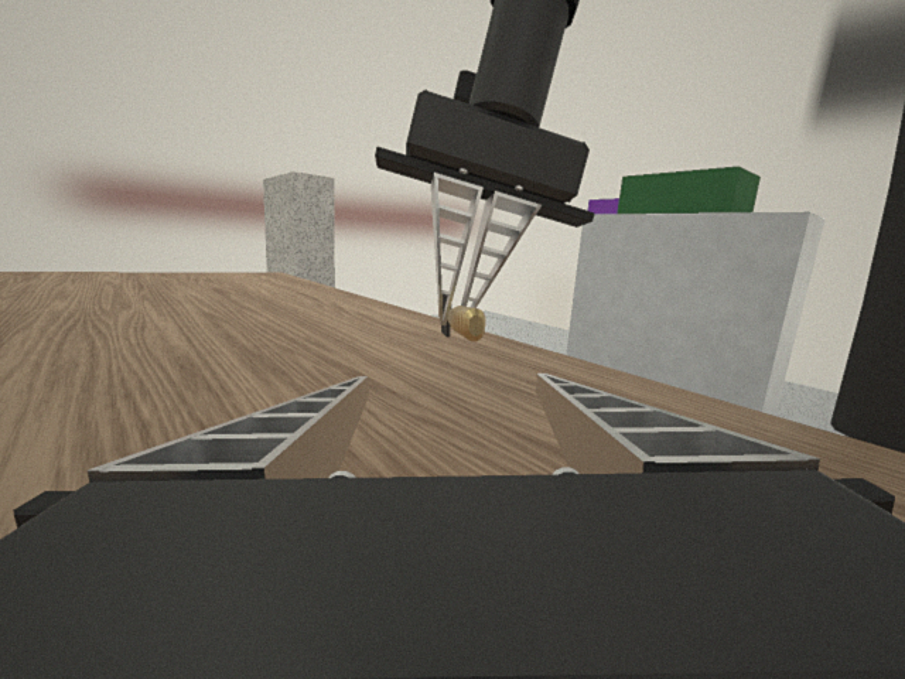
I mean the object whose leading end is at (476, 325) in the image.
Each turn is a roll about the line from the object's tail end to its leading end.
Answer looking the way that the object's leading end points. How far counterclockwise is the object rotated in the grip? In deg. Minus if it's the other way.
-12
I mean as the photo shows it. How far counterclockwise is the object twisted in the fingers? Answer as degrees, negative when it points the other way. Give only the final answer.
12
